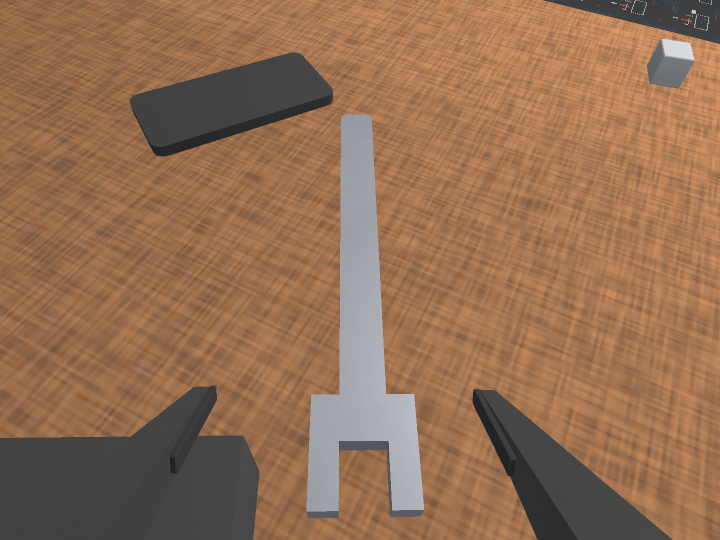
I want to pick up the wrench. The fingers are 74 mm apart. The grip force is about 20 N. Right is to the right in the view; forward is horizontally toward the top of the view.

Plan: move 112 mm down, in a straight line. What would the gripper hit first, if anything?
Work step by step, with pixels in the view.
Path of the gripper's tip: (345, 394) to (343, 492)
Height above the table: 112 mm to 1 mm
After 61 mm, a finger hits the box at (240, 462).
Answer: The box

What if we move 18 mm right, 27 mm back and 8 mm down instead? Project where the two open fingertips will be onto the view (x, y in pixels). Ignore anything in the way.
(272, 499) and (544, 500)

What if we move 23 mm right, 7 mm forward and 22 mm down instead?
(303, 401) and (525, 403)

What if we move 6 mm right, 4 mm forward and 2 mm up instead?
(240, 375) and (493, 378)

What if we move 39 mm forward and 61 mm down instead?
(259, 366) and (431, 368)
